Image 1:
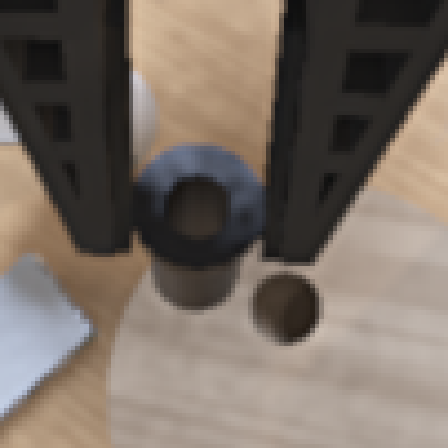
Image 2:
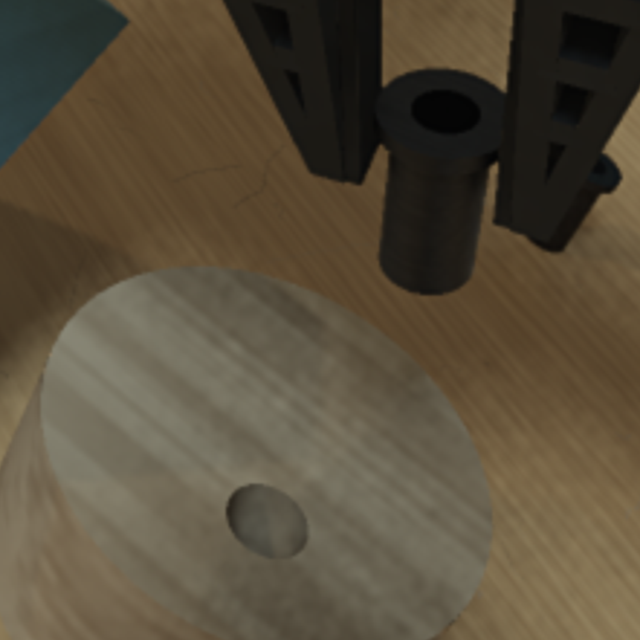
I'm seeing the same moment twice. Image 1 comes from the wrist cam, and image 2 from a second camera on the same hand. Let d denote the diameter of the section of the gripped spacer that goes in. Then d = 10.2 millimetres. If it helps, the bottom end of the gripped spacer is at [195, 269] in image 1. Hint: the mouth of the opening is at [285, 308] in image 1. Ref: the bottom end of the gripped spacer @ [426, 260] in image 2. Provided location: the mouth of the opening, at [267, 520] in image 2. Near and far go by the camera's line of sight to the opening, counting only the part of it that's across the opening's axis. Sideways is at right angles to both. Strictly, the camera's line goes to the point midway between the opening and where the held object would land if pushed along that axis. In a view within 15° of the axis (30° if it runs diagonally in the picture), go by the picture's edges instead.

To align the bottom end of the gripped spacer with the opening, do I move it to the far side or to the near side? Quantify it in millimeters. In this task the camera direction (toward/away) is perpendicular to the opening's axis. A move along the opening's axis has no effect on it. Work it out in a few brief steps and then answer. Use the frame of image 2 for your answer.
Image 2: tip at [426, 260], opening at [267, 520]
Image 1: tip at [195, 269], opening at [285, 308]
Let g be the gap along the axis, d the offset away from image 2's camera, and s the offset to the right in image 2
s ≈ -0.1 mm
In image 2 it looks 30.8 mm out along the axis: 0.69 g + 0.72 d = 30.8
In image 1 it looks -0.1 mm across the axis (down is positive): 0.94 d + 0.34 s = -0.1
Solving: g = 44.7 mm, d = -0.1 mm
Answer: Far side, 0.1 mm

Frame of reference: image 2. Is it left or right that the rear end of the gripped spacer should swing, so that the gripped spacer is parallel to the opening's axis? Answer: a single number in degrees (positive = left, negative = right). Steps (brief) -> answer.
Tip at [426, 260]
20 mm back along its center line: [445, 113]
If it were straight, that would be at [513, 116]
The difference has a component of 59.1 px left
At about 10.32 px/mm, that's 59.1 / 10.32 = 5.7 mm
Its rear end leans asin(5.7 / 20) = 17° that way, so its tip points right
Answer: -17

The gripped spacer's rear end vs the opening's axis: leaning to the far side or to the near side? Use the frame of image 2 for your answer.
Near side
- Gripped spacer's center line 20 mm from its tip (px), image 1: [197, 206]
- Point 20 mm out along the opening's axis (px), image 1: [249, 293]
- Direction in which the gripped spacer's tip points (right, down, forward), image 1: [0.04, 0.42, 0.91]
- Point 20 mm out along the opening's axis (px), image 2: [333, 412]
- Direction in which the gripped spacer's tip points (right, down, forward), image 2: [-0.06, 0.79, 0.61]
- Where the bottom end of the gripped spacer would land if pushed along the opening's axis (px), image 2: [267, 520]
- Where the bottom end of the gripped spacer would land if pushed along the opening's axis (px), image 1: [286, 308]

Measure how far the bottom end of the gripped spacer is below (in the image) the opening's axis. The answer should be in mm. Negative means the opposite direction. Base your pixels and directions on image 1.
0.0

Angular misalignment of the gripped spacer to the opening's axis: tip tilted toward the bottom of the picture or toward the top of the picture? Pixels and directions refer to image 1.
Down

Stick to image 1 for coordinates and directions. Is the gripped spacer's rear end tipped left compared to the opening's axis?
No

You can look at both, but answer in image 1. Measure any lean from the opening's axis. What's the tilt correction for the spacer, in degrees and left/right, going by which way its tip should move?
18° right
